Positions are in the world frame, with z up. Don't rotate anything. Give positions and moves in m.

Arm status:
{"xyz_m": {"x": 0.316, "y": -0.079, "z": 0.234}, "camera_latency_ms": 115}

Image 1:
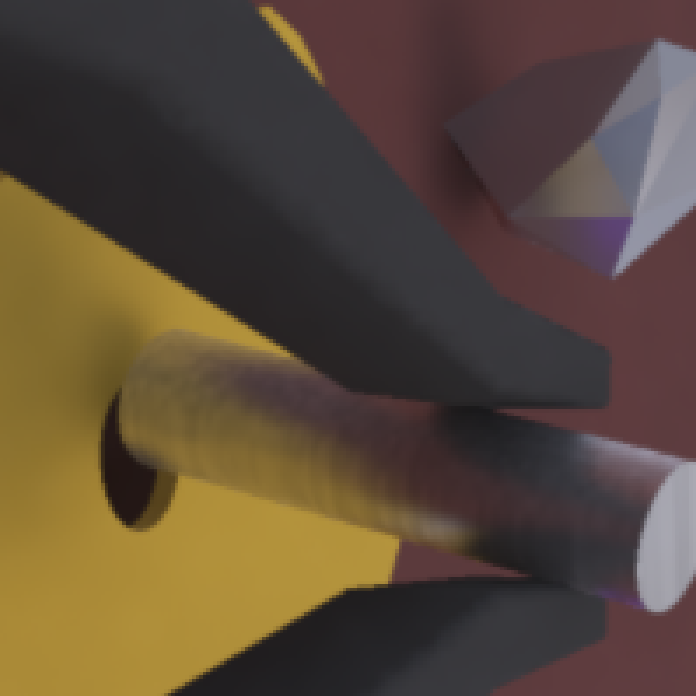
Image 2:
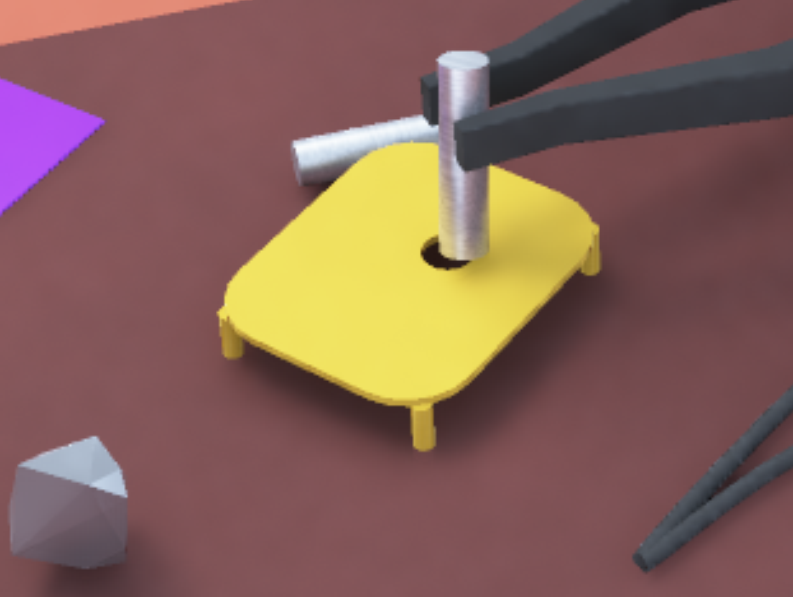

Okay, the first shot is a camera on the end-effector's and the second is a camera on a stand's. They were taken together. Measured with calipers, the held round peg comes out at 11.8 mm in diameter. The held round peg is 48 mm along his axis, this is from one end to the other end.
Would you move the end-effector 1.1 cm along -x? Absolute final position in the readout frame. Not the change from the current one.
{"x": 0.305, "y": -0.079, "z": 0.234}
